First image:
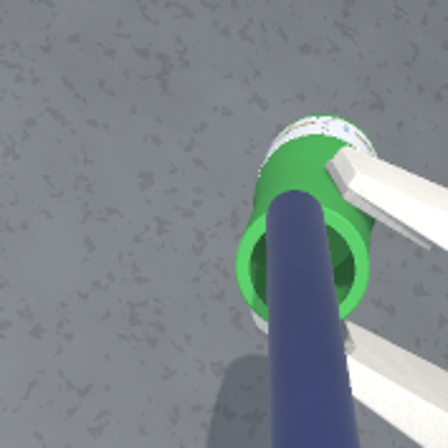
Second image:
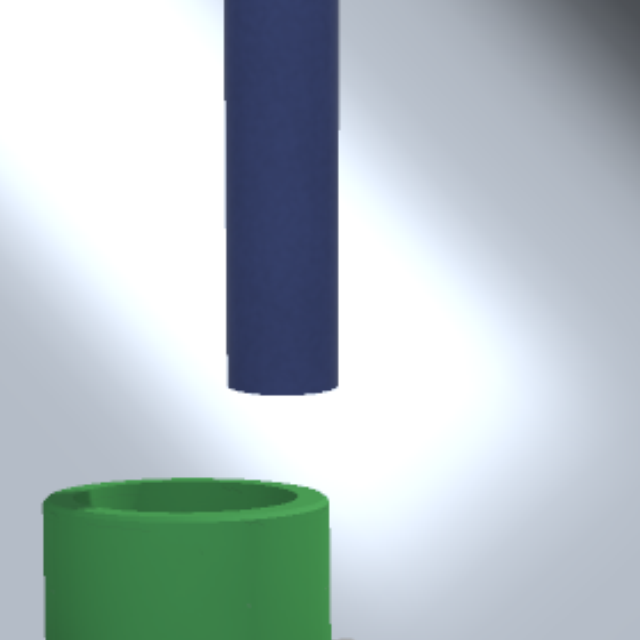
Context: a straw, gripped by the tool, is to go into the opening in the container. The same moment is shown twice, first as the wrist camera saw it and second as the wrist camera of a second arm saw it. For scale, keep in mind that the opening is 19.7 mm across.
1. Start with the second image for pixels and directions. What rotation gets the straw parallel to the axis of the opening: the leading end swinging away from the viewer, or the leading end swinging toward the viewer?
toward

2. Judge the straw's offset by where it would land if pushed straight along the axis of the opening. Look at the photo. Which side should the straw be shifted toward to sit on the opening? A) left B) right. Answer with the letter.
A

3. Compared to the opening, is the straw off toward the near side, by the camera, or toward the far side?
Toward the far side, 8.3 mm.

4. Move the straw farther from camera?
No

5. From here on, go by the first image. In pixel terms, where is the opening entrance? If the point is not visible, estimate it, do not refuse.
(302, 269)

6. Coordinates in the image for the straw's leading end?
(295, 217)

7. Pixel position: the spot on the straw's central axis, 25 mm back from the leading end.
(299, 268)

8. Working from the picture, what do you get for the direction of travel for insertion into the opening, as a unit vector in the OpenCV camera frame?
[0.03, -0.31, 0.95]

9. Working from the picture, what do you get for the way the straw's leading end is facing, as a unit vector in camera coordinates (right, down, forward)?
[-0.06, -0.37, 0.93]

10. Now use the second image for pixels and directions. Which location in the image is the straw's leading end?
(282, 384)

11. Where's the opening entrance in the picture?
(185, 495)

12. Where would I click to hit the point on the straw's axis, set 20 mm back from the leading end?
(281, 166)

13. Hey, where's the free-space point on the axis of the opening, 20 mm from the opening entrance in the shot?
(181, 267)

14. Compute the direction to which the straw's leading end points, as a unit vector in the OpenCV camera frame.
[0.02, 0.99, 0.16]

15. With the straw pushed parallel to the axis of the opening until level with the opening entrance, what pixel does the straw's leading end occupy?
(283, 482)

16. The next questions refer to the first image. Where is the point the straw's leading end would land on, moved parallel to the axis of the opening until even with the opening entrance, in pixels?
(298, 205)
